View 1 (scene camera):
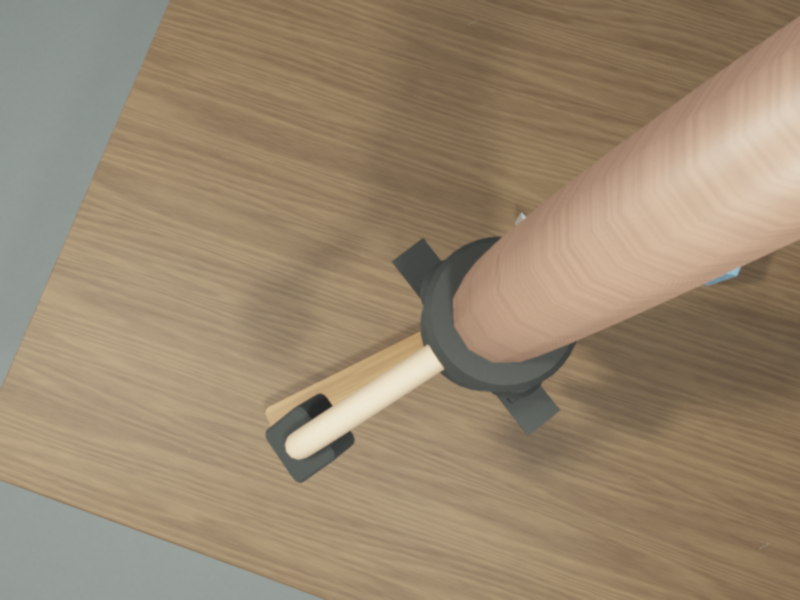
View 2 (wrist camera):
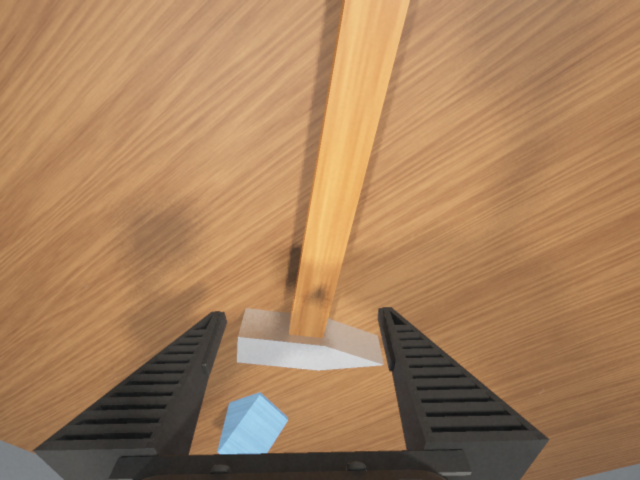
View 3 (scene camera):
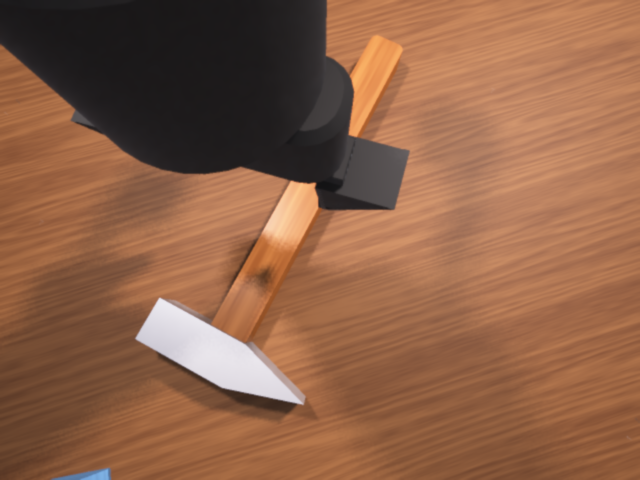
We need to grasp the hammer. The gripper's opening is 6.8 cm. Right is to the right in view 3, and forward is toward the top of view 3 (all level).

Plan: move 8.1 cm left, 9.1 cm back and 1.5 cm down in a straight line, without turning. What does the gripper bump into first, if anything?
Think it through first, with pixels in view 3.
Path of the gripper's tip: (260, 185) to (109, 355)
Height above the table: 8.3 cm to 6.8 cm
Nothing is in the way.
Answer: Nothing
